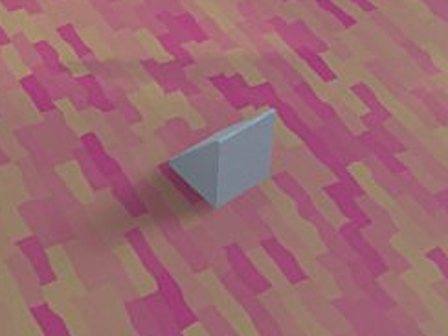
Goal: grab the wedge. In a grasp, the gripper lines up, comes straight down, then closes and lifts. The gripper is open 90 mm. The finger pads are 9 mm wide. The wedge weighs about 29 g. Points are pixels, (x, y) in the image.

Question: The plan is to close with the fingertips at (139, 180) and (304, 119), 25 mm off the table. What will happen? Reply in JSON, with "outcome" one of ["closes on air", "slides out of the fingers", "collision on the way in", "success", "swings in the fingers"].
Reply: {"outcome": "success"}
